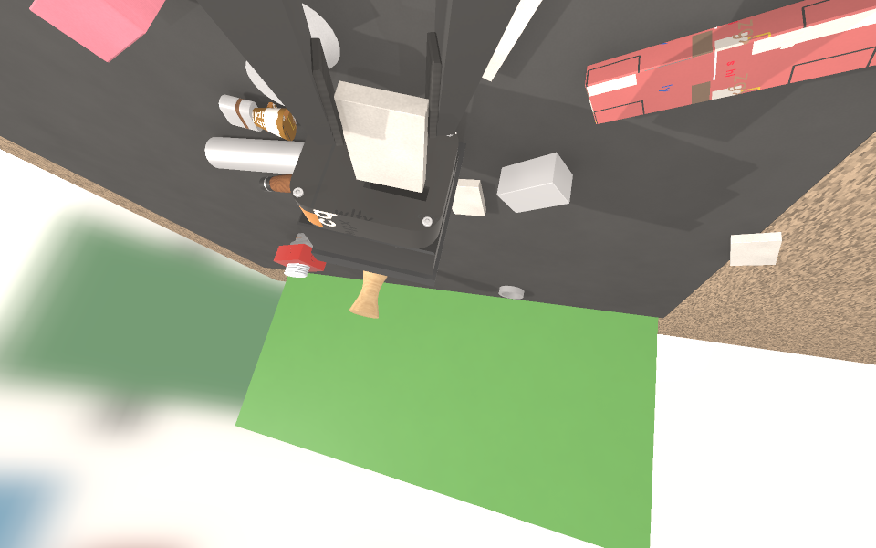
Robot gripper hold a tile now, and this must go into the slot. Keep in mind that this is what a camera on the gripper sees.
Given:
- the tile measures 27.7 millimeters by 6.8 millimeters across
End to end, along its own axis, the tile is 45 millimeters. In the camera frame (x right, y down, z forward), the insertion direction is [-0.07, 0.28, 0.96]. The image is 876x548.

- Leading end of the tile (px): [391, 179]
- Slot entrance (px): [396, 187]
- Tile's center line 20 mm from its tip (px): [387, 149]
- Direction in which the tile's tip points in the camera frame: [-0.07, 0.28, 0.96]
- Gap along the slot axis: 8.7 mm
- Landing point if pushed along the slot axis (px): [392, 189]
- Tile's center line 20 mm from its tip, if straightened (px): [387, 149]
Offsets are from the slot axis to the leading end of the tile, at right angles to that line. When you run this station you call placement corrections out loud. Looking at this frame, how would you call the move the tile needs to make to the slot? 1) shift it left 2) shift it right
2
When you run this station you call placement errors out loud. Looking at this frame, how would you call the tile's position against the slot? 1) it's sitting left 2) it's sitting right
1
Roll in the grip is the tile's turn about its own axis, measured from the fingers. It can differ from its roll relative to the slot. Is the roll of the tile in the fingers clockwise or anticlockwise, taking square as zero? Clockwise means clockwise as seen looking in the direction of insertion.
Clockwise
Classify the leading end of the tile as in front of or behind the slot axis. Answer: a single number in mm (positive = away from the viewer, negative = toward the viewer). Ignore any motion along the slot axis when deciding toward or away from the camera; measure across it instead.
-1.2
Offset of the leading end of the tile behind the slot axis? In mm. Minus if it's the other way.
-1.2
